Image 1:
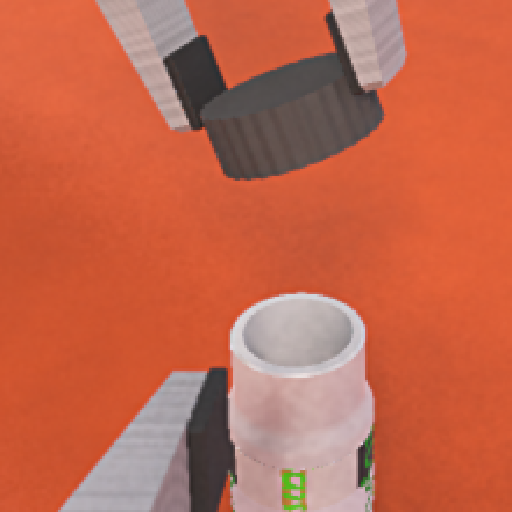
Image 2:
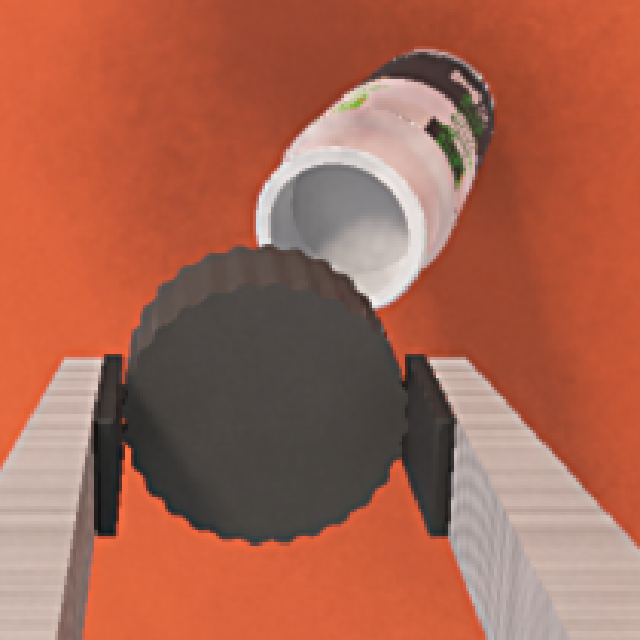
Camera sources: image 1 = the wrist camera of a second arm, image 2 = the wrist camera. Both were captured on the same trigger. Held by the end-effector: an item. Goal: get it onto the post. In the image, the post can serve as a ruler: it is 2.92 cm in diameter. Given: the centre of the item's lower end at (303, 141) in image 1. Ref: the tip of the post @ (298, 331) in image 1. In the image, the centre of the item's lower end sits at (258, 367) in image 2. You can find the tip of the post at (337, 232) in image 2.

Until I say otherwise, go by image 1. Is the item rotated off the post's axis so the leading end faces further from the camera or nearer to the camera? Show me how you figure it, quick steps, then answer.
If it were straight, the item would be seen about 63° from end-on
It's seen about 74° from end-on
Its rear end leans 74 - 63 = 11° further from the camera, so its leading end points nearer to the camera
So: nearer
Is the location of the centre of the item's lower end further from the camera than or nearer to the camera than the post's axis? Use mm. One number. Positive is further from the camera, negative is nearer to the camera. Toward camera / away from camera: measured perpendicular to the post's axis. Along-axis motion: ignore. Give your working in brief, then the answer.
Image 1: leading end at (303, 141), post at (298, 331)
Image 2: leading end at (258, 367), post at (337, 232)
Let g be the gap along the axis, d the offset away from image 1's camera, and s the offset to the right in image 1
s ≈ 2.2 mm
In image 1 it looks 37.6 mm out along the axis: 0.79 g + 0.61 d = 37.6
In image 2 it looks 2.4 mm across the axis (right is positive): 0.83 d - 0.55 s = 2.4
Solving: g = 44.2 mm, d = 4.3 mm
So: 4.3
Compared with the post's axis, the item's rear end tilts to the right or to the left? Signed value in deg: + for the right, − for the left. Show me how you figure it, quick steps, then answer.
Leading end at (303, 141)
10 mm back along its center line: (286, 96)
If it were straight, that would be at (302, 96)
The difference has a component of 16.2 px to the left
At about 5.08 px/mm, that's 16.2 / 5.08 = 3.2 mm
Its rear end leans asin(3.2 / 10) = 19° that way, so its leading end points to the right
So: -19
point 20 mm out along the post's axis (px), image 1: (295, 253)
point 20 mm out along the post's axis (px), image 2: (307, 272)
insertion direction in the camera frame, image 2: [0.36, -0.18, 0.92]
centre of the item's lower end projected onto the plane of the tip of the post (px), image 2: (335, 259)
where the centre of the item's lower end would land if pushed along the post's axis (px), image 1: (308, 318)
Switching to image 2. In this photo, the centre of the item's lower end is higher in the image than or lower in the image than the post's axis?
lower
